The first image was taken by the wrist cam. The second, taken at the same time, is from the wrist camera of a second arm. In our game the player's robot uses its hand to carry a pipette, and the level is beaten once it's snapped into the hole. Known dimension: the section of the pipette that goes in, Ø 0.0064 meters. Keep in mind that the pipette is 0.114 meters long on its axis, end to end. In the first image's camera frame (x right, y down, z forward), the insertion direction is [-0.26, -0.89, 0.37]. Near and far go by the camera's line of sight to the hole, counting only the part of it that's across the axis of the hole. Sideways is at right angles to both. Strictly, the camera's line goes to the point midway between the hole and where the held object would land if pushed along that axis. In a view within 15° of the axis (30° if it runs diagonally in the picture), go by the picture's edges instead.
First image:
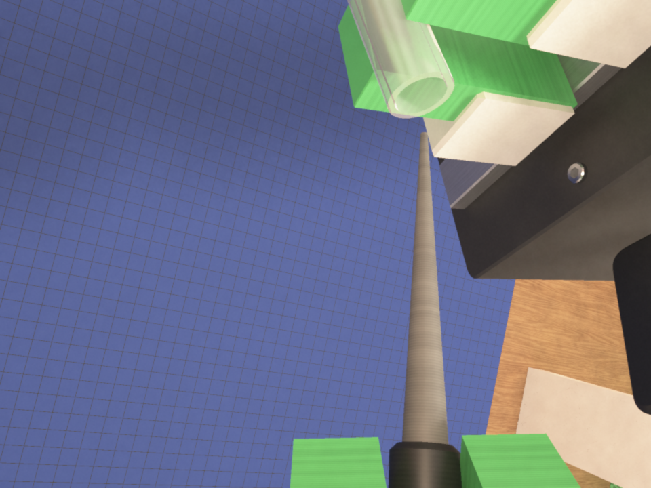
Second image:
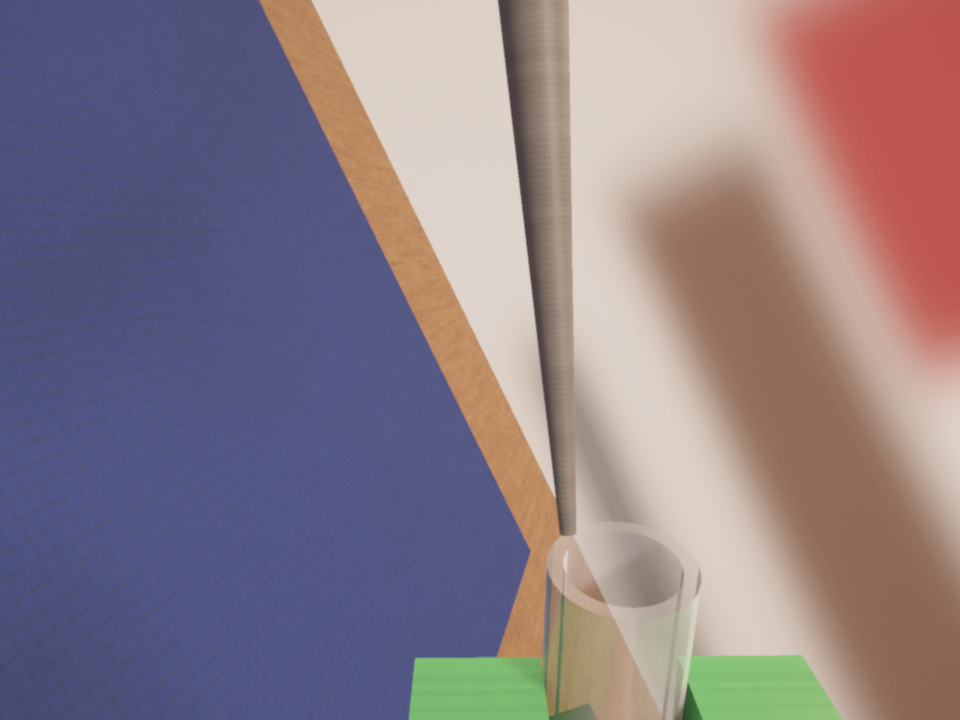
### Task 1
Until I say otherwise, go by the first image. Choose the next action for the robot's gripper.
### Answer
Tilt the pipette's tail end 17 degrees right and 10 degrees away from the camera, pivoting on its leading end. Shift the pipette 2.0 mm right and 4.8 mm toward the camera. Then slide it straight in.
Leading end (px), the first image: (424, 134)
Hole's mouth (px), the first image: (420, 96)
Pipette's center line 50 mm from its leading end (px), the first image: (425, 420)
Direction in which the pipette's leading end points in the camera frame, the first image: [0.07, -0.90, 0.43]
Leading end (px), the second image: (568, 533)
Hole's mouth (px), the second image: (623, 566)
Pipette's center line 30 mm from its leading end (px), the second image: (541, 131)
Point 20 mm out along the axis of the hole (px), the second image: (644, 336)
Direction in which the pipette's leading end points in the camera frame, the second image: [0.07, 0.99, 0.09]
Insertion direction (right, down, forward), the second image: [0.00, 0.91, 0.41]
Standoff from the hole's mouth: 4.6 mm
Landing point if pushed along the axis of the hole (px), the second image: (565, 581)
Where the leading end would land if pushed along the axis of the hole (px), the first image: (415, 114)
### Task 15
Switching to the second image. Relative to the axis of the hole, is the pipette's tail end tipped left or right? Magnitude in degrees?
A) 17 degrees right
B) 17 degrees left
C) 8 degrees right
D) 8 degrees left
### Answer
D
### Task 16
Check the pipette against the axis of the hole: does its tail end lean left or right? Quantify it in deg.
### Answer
Left, 8 degrees
